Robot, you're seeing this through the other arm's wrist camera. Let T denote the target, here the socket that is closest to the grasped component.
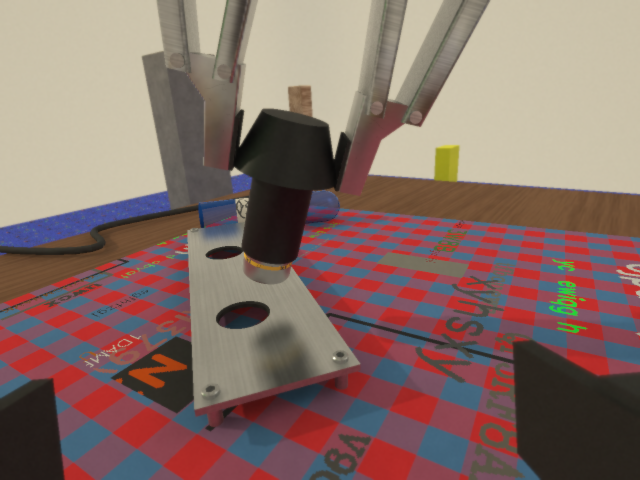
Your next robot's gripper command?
Tilt the grasped component's back end 14° to the left and 9° further from the camera, pivoting on its tip. Shift the grasped component 12.4 mm to the left and 6.1 mm nearer to the camera. Then slide it straight in.
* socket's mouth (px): x=243, y=314
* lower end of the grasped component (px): x=265, y=271
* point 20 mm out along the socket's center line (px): x=237, y=274
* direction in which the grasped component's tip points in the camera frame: [-0.22, 0.88, 0.41]
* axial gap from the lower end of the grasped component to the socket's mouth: 16.7 mm
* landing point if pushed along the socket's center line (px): x=269, y=303
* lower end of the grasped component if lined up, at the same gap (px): x=238, y=280
